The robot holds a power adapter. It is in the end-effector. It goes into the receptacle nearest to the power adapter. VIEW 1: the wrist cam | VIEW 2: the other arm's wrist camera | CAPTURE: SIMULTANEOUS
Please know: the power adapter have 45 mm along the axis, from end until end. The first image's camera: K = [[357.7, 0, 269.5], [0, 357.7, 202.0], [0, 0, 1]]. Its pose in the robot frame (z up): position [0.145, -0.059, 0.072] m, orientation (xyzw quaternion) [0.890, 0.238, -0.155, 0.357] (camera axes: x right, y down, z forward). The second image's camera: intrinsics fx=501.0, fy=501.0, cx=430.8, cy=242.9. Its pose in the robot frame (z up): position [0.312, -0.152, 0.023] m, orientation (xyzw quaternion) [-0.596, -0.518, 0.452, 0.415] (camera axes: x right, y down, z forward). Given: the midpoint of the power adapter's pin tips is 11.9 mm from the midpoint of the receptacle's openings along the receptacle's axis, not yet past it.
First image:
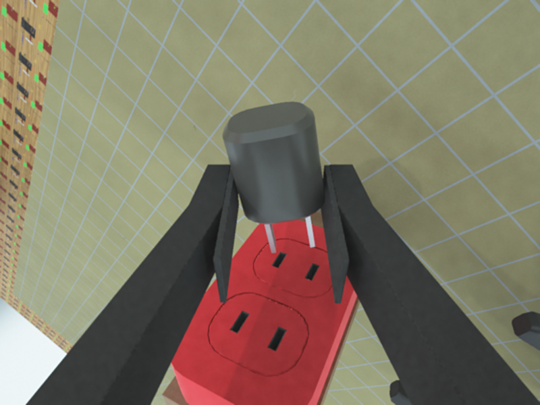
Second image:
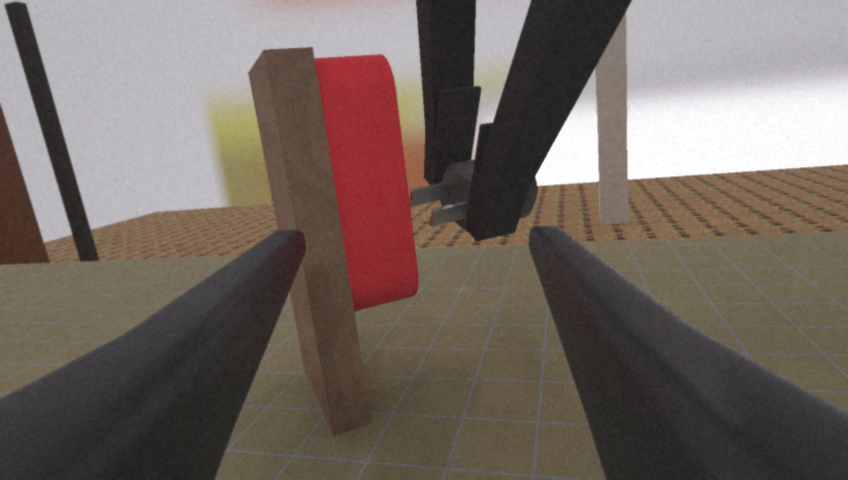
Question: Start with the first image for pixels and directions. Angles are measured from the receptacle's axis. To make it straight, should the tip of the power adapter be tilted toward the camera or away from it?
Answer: The tip should be tilted 4.3° away from the camera.
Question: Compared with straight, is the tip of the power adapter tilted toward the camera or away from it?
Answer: The tip is tilted 4.3° toward the camera.
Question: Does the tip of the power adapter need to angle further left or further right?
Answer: Further left
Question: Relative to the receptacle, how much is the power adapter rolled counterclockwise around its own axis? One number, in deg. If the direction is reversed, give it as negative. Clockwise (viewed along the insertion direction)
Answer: +27.6
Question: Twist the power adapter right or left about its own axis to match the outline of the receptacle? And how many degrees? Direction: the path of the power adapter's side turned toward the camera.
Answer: 27.6° left
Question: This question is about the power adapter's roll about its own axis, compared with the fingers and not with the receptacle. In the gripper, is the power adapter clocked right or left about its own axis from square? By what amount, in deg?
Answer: 1.5° right
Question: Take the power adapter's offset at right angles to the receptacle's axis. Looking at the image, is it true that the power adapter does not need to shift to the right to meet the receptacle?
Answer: No
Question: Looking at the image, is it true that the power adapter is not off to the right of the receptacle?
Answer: Yes
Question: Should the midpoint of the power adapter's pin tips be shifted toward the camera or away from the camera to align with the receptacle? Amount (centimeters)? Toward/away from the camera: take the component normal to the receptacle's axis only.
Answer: 0.14 cm away
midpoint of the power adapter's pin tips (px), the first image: (292, 244)
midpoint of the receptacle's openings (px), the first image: (295, 265)
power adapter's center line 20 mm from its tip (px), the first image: (282, 194)
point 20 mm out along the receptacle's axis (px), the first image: (297, 223)
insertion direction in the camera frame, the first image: [0.01, 0.78, 0.62]
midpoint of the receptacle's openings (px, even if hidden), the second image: (388, 219)
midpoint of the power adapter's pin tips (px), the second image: (420, 208)
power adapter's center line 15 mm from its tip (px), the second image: (455, 199)
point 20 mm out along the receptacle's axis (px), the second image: (443, 209)
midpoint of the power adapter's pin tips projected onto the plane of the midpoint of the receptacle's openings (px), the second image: (387, 214)
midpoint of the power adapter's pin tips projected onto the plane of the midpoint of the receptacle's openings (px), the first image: (291, 268)
